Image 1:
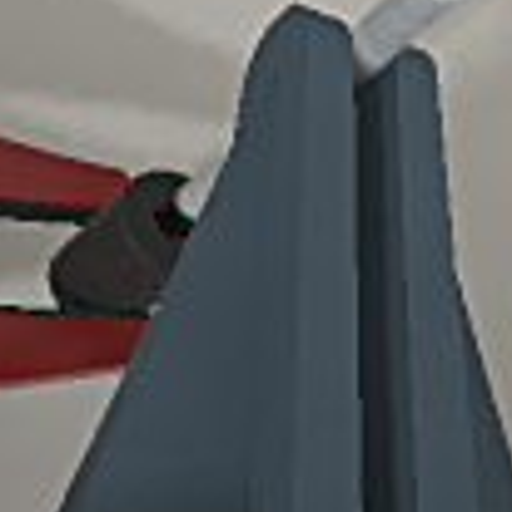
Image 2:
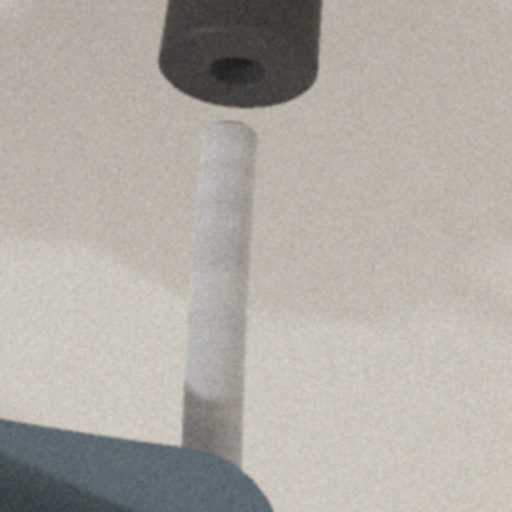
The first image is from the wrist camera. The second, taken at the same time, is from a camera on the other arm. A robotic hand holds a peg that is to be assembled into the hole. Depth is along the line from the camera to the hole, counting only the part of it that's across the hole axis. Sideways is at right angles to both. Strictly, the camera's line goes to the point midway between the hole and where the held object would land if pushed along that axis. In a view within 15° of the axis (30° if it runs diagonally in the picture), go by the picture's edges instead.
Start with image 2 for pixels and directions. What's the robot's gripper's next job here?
It's lined up and straight, so guide it straight in.

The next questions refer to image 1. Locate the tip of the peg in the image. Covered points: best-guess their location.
(193, 203)

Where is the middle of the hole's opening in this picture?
(174, 220)

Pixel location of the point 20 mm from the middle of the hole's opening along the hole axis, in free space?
(245, 158)

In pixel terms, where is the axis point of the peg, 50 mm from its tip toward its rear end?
(414, 4)

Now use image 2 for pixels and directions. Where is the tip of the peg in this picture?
(231, 130)

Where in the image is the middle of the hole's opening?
(237, 73)

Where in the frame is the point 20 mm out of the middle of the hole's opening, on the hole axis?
(219, 285)

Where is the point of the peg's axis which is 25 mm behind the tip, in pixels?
(212, 416)

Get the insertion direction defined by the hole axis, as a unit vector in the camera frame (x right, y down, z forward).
[-0.01, -0.95, 0.31]

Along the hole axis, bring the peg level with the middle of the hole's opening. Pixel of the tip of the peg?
(237, 73)

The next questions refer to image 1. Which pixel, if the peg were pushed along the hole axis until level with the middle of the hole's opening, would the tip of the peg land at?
(174, 220)

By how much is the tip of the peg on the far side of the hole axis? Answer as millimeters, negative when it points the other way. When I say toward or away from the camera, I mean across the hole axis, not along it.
0.0
